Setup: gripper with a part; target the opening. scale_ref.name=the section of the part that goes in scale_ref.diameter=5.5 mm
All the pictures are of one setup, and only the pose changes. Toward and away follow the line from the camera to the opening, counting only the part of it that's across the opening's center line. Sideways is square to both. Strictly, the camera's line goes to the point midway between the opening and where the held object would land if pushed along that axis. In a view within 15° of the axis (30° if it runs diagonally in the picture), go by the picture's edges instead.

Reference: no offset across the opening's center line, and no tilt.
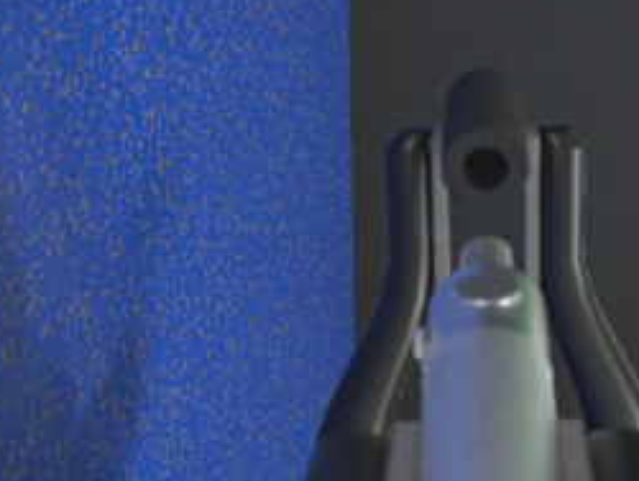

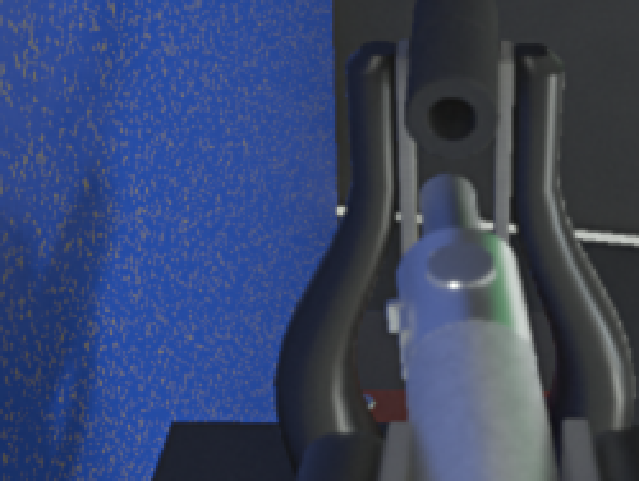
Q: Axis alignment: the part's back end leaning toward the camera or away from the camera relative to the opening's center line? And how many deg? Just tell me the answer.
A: 0°
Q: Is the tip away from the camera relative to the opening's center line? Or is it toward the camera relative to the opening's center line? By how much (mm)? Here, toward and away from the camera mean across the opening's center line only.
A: Toward, 3.4 mm
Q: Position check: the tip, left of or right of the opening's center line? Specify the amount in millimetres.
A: Left, 0.2 mm
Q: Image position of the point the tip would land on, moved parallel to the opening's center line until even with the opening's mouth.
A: (450, 92)

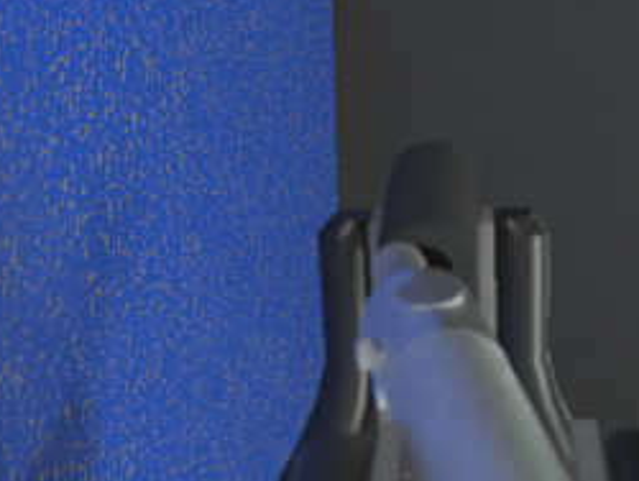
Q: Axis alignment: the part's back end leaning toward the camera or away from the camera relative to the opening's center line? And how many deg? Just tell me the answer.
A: Toward, 3°
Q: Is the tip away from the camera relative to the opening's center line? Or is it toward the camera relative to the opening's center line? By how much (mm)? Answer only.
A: Toward, 1.1 mm
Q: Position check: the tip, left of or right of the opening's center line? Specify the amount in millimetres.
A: Left, 3.0 mm
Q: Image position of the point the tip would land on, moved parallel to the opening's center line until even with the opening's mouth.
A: (397, 258)

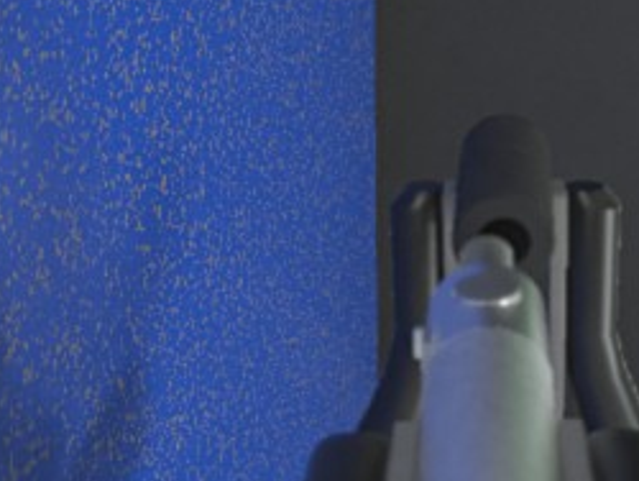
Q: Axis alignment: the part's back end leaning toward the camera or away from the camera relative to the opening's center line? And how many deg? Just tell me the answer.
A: Toward, 1°
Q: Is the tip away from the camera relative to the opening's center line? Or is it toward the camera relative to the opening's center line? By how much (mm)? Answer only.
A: Away, 0.6 mm
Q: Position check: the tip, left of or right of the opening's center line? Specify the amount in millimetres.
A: Left, 1.7 mm
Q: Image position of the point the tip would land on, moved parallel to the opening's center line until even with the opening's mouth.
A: (486, 247)

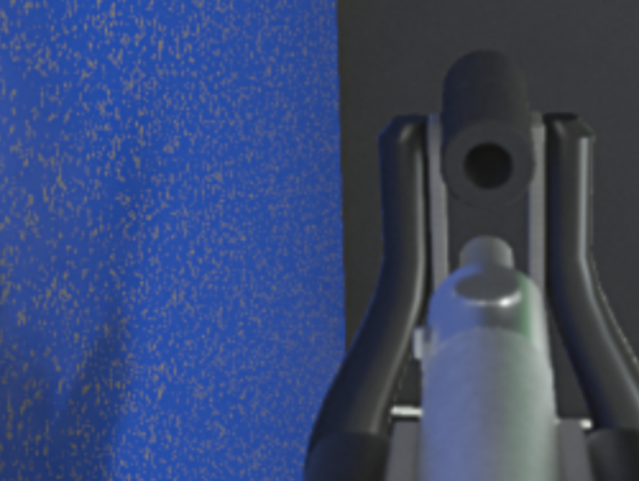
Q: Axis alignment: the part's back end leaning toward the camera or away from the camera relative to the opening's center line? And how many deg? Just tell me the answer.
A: Toward, 3°
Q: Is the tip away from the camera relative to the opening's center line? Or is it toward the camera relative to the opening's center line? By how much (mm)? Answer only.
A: Away, 3.3 mm
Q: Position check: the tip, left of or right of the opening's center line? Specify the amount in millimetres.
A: Left, 0.5 mm
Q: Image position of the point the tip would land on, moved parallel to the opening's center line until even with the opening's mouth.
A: (484, 193)

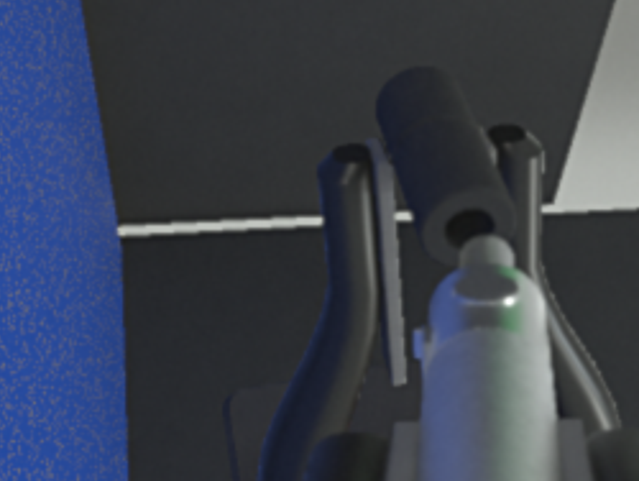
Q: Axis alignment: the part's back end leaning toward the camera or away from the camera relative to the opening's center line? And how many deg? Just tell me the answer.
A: Toward, 19°
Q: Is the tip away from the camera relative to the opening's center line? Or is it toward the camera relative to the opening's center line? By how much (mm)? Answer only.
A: Toward, 1.8 mm
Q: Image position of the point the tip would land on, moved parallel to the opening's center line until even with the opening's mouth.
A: (468, 216)

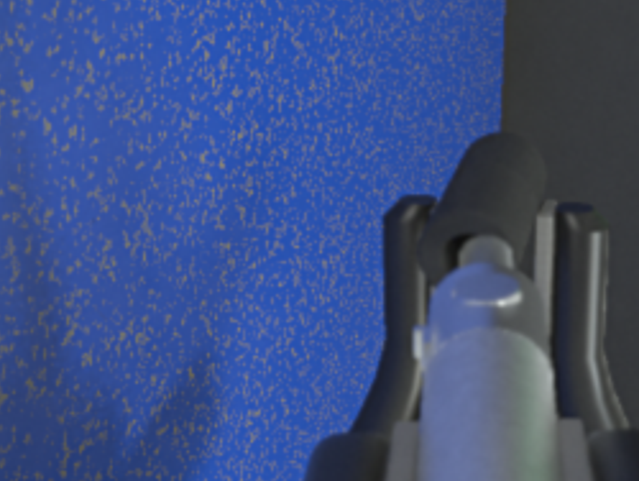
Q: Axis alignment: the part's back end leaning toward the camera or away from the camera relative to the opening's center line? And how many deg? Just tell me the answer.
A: Toward, 3°
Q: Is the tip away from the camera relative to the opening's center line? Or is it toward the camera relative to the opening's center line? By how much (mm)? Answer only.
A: Toward, 2.3 mm
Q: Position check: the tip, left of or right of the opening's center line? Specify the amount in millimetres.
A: Right, 1.9 mm
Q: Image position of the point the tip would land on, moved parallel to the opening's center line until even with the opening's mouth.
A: (491, 246)

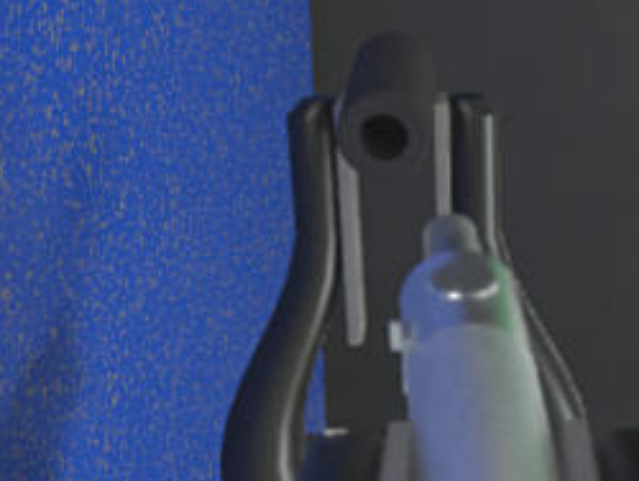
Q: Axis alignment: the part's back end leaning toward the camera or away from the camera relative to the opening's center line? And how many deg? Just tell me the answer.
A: Away, 3°
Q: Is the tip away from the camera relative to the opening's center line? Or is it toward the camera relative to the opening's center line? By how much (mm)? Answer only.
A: Away, 2.2 mm
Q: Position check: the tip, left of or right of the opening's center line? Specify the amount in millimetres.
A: Right, 7.9 mm
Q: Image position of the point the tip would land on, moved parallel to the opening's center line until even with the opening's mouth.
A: (450, 162)
